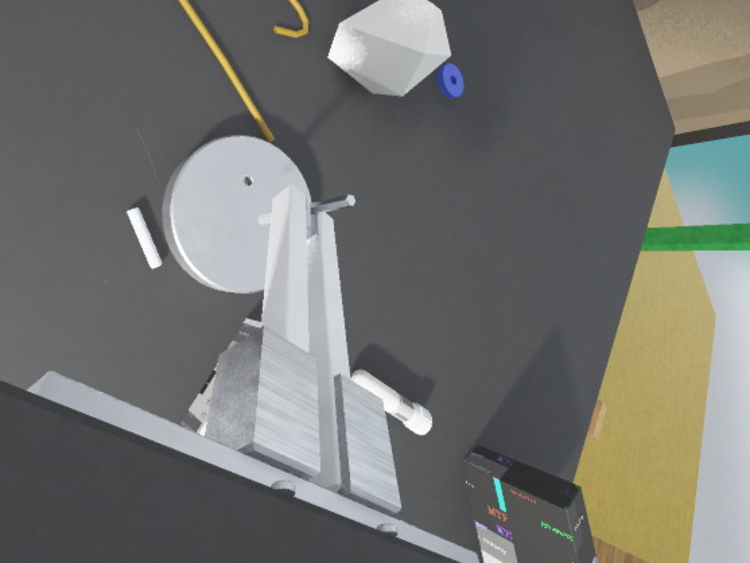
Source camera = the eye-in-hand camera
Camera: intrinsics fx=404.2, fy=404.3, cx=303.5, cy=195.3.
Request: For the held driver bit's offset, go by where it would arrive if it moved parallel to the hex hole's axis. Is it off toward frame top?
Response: No
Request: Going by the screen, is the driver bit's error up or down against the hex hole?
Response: The error is down on the screen.
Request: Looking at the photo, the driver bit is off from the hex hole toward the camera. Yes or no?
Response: Yes
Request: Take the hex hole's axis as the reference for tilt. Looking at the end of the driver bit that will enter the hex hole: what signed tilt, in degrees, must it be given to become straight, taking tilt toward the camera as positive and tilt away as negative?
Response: -2°
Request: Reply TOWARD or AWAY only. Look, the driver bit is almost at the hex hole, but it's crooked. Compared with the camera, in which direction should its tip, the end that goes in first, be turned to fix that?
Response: AWAY
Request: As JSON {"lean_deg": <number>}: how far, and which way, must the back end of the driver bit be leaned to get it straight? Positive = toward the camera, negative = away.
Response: {"lean_deg": 2}
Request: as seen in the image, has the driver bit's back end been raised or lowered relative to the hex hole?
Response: it's been raised.
